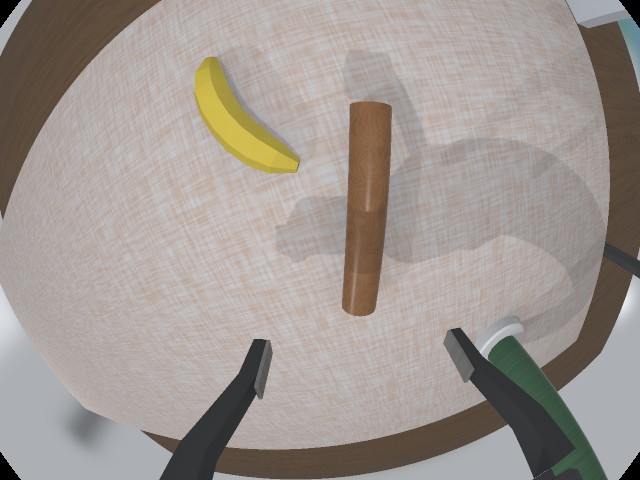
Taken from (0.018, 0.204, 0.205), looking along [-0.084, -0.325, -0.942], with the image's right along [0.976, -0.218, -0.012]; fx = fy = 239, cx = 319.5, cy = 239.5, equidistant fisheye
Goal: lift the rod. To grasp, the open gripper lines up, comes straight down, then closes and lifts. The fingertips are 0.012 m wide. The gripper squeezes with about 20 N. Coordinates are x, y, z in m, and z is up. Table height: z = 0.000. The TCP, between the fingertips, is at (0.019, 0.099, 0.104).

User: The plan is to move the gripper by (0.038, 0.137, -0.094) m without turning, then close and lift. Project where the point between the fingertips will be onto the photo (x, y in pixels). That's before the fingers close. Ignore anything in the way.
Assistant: (362, 111)

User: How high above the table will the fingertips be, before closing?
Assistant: 0.010 m

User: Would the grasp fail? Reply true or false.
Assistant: false
